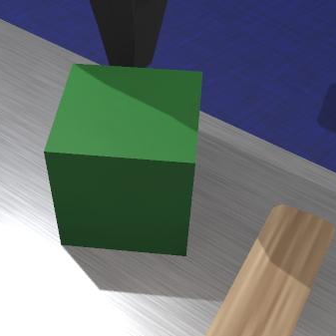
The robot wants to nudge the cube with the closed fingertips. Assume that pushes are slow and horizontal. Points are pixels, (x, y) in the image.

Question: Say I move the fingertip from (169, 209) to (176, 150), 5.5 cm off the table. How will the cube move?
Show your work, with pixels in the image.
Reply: In the image, it goes mostly up.
The center of mass is at (129, 160). Projected to the push's height, it's at (128, 117).
The push's line passes right of the center of mass.
Pushing up, right of the center of mass, turns it counterclockwise.
Answer: It slides, and turns counterclockwise by about 20° (seen from above).
